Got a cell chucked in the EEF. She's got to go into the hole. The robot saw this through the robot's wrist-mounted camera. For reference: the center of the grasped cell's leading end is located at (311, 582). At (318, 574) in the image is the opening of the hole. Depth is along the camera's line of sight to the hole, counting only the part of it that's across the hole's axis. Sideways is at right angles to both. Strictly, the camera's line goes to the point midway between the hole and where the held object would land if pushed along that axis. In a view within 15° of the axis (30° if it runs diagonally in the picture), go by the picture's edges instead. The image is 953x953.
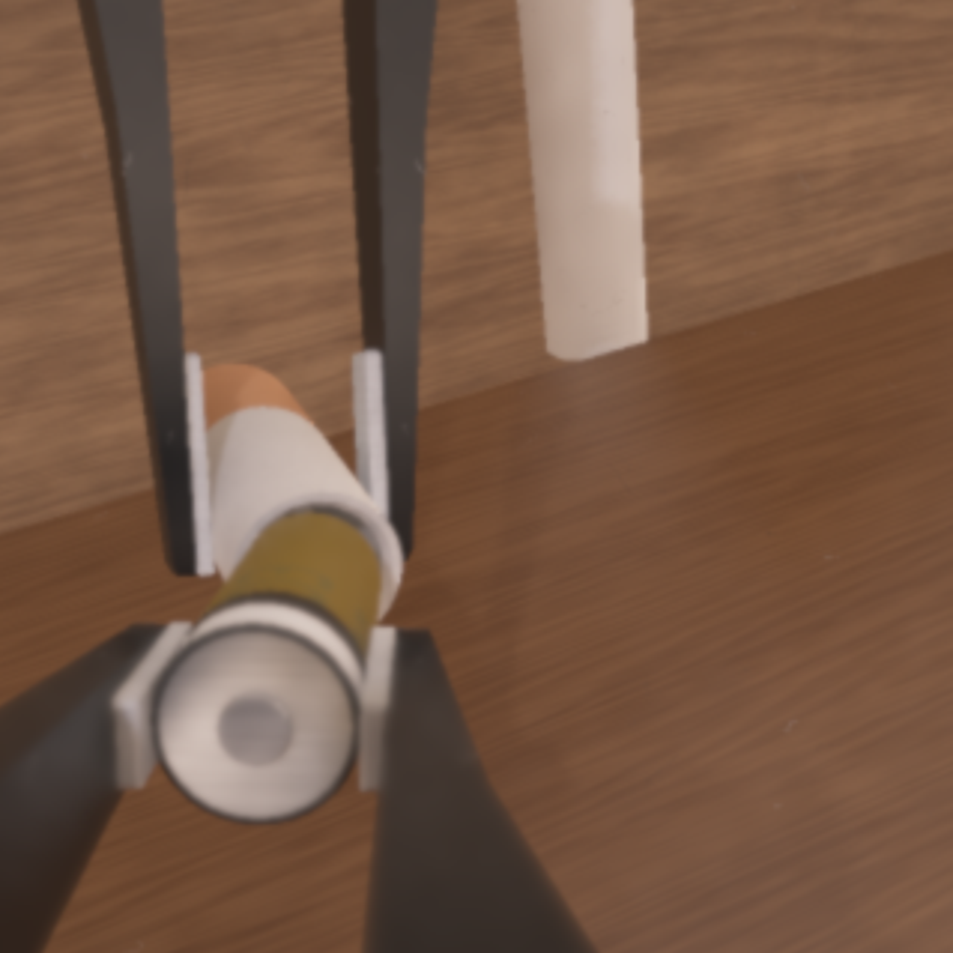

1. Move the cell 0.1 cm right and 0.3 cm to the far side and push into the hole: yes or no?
No. Swing the cell's rear end 9° right and 21° to the far side, pivoting on its tip. Then make that move, and push it straight in.

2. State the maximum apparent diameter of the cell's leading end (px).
142

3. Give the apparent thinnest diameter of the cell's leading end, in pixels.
137

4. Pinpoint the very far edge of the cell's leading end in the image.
(343, 644)

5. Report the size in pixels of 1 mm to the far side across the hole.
6.6

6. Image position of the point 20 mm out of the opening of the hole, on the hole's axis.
(357, 640)

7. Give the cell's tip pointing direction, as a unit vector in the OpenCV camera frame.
[-0.03, -0.28, 0.96]

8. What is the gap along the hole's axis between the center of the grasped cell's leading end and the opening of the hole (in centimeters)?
0.7

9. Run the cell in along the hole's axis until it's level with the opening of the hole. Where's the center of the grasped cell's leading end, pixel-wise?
(300, 562)

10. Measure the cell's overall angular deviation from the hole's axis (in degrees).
22
